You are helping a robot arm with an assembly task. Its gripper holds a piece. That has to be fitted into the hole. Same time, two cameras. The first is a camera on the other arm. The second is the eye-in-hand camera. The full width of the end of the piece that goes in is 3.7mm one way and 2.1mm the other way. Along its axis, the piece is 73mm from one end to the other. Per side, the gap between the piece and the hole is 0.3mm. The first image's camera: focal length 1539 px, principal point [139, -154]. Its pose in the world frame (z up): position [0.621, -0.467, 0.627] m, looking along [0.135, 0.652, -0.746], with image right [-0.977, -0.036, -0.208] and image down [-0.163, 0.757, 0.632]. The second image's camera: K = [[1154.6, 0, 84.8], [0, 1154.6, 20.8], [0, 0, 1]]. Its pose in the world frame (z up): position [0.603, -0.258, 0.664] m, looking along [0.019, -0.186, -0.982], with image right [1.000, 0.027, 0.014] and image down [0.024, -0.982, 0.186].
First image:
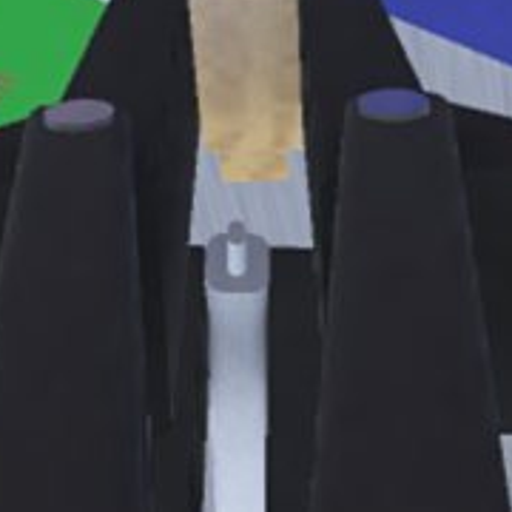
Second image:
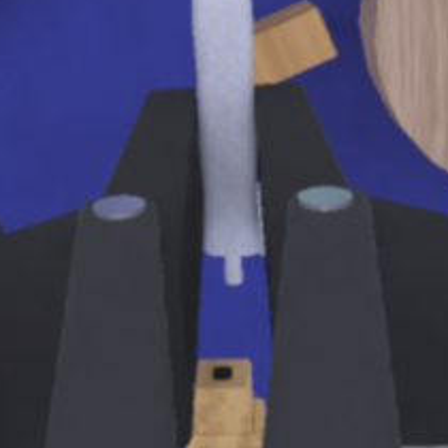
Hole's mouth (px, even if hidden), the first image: [254, 151]
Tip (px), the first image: [236, 232]
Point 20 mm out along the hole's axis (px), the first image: [261, 262]
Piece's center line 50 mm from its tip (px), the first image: [241, 477]
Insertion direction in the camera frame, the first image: [-0.09, -0.77, -0.63]
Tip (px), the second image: [233, 278]
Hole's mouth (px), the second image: [222, 373]
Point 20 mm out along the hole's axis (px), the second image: [210, 233]
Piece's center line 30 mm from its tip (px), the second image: [224, 60]
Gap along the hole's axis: 13.7 mm
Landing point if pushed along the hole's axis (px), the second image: [241, 374]
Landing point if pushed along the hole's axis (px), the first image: [230, 155]

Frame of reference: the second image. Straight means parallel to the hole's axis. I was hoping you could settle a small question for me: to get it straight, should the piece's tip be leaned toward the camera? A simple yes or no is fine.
Yes

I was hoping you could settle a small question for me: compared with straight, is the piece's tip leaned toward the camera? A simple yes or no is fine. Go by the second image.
No

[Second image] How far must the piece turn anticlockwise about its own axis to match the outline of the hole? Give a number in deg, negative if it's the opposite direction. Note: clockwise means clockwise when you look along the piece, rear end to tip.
-3

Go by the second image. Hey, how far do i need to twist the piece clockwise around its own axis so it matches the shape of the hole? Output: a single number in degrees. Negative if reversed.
3

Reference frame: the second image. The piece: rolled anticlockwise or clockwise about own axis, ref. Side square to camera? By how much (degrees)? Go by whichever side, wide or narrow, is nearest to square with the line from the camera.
Unclear from this view: somewhere between 8° clockwise and 28° anticlockwise. A closer look or another angle would help.
